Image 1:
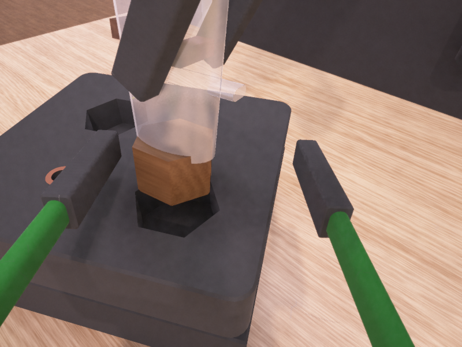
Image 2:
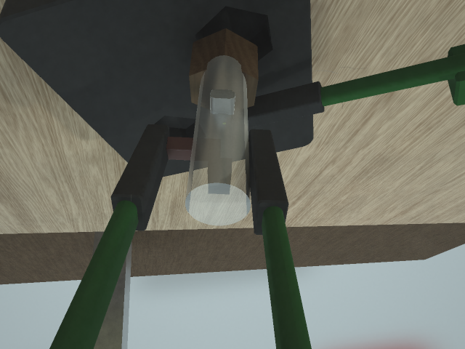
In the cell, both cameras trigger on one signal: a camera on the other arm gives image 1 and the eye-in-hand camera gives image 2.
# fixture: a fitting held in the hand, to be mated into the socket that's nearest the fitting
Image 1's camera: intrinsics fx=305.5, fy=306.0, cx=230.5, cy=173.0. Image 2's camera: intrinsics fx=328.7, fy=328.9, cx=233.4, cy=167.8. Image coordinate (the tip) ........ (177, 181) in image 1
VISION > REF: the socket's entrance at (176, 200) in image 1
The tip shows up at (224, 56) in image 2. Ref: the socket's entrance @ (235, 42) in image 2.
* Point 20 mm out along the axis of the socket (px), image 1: (171, 163)
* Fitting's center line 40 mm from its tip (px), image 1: (172, 81)
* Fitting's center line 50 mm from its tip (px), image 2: (220, 156)
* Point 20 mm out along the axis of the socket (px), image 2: (241, 75)
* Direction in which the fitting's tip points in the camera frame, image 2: [0.02, -0.88, 0.48]
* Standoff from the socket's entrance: 5.2 mm
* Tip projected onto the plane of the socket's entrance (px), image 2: (223, 48)
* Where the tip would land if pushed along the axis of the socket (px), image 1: (178, 189)
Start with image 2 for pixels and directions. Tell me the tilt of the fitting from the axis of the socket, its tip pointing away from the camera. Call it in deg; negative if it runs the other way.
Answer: -1
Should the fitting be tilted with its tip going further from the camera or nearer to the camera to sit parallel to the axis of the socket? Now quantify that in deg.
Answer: Further, 1°
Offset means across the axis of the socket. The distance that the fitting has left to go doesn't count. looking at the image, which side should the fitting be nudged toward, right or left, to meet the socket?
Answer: right
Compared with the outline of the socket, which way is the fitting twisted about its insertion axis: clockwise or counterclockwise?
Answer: It's twisted clockwise.
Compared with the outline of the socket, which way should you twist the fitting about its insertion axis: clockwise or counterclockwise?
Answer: Twist it counterclockwise.
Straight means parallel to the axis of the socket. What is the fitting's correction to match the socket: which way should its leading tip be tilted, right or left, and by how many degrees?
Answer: Left, 8 degrees
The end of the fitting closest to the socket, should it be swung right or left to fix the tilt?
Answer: It should be swung left.
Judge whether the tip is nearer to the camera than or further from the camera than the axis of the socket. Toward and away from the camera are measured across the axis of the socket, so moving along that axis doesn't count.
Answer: Further
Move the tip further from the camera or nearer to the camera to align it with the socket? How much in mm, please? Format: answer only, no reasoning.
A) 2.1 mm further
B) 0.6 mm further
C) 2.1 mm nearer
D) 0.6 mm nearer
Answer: C
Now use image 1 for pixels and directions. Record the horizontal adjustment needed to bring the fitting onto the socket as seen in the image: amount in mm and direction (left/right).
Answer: 1.2 mm left
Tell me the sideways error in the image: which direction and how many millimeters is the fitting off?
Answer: Right, 1.2 mm
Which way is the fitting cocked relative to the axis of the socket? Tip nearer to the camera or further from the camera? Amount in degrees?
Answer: Nearer, 7°
